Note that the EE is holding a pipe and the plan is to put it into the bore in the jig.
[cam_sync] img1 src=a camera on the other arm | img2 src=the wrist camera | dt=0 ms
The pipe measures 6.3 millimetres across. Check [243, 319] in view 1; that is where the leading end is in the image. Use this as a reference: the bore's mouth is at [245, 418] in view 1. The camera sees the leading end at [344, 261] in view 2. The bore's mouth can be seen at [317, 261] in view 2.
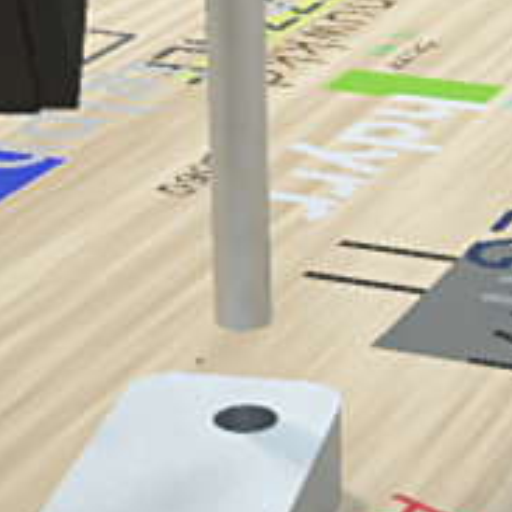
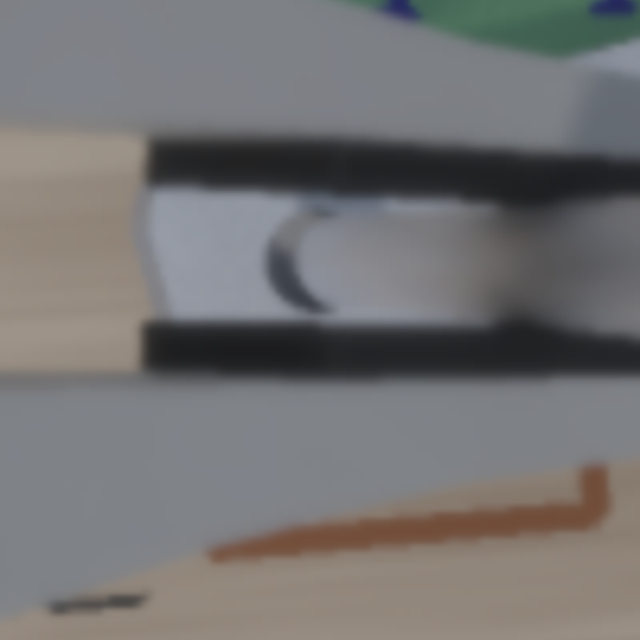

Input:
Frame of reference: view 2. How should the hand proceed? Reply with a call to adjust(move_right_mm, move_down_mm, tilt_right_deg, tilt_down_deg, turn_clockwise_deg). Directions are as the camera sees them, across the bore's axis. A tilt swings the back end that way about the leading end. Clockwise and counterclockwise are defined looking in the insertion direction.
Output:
adjust(0.1, 0.0, 0, 0, 0)
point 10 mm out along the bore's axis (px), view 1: [243, 335]
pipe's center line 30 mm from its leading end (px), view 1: [236, 53]
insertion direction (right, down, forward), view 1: [0.01, 0.93, 0.36]
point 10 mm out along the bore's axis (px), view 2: [340, 262]
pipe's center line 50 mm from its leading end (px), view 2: [496, 264]
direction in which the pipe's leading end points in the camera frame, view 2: [-0.36, 0.00, 0.93]
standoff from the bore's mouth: 0.0118 m
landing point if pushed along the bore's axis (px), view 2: [316, 260]
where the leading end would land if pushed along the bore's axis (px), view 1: [246, 418]
